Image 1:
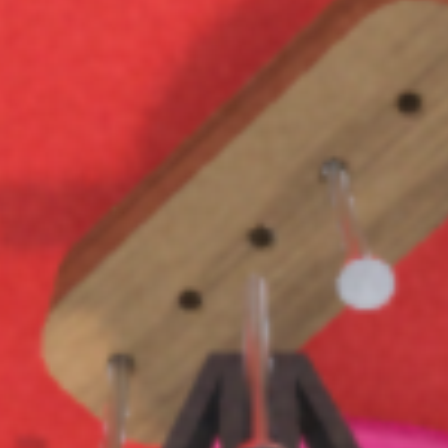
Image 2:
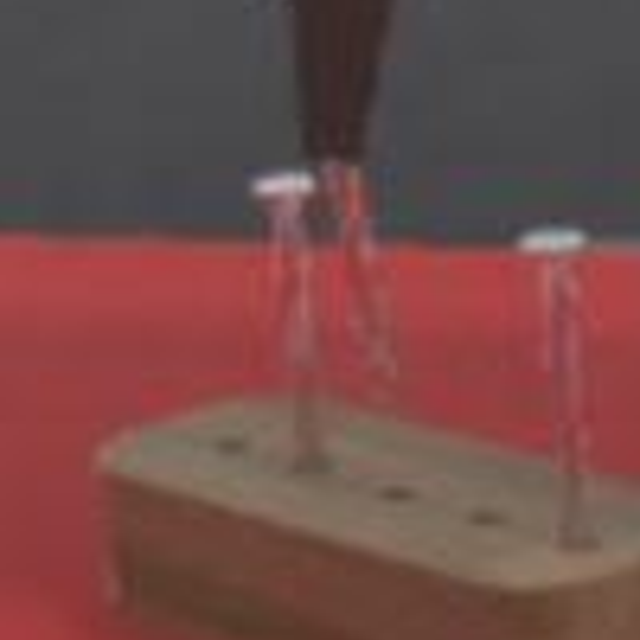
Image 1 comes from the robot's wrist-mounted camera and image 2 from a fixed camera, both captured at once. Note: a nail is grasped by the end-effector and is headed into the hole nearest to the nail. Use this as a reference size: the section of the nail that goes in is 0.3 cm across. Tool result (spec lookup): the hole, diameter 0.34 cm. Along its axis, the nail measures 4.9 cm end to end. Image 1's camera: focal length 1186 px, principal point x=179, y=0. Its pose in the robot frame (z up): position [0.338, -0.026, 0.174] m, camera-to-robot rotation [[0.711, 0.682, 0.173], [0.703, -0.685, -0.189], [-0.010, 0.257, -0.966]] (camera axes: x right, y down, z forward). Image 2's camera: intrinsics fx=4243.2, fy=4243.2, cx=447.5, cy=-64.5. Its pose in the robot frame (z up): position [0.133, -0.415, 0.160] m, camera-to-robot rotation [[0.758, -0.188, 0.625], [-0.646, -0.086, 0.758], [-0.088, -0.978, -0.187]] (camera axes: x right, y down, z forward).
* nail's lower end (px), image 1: x=253, y=272
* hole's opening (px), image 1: x=260, y=239
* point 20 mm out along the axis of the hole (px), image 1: x=269, y=310
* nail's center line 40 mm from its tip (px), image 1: x=259, y=429
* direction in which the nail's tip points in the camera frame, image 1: [0.05, -0.18, 0.98]
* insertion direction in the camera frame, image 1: [0.01, -0.26, 0.97]
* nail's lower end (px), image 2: x=386, y=408
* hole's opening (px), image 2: x=396, y=492
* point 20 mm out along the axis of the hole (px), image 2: x=379, y=311
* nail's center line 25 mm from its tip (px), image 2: x=344, y=183
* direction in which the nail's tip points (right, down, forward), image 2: [0.17, 0.96, 0.21]
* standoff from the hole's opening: 10 mm
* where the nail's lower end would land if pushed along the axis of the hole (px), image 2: x=394, y=497
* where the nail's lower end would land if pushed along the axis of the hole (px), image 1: x=250, y=239
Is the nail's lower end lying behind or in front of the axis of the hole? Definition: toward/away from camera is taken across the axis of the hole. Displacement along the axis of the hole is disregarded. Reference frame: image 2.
in front
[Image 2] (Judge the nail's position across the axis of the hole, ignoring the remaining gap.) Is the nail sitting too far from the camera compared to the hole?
No
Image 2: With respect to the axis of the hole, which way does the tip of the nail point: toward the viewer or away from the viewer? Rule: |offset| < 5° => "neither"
neither
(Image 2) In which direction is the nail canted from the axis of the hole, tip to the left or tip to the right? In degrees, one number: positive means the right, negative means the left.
4.8
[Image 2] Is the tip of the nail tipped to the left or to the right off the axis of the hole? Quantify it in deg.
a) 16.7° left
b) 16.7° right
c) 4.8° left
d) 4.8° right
d
